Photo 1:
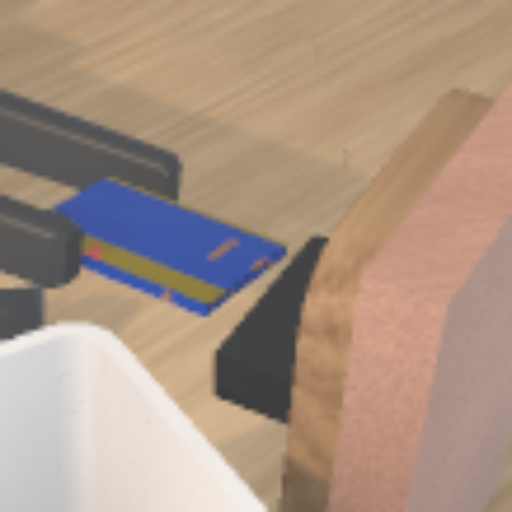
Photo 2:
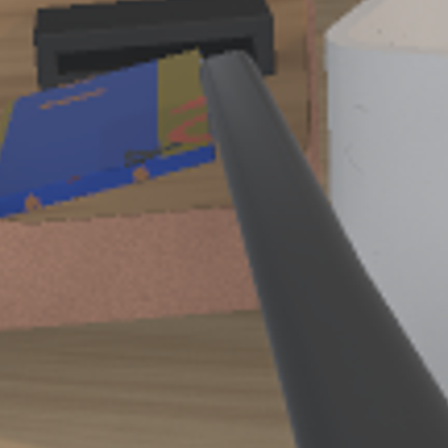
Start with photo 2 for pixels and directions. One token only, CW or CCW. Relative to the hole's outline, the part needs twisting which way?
CW
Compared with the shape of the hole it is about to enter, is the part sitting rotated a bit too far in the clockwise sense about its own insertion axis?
No
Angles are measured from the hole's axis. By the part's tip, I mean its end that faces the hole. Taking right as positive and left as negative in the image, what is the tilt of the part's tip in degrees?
2°
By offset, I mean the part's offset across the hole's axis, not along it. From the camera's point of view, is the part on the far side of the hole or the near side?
The far side
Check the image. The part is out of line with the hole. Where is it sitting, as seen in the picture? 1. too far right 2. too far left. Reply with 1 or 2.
2
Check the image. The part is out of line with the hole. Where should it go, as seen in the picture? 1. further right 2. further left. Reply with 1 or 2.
1
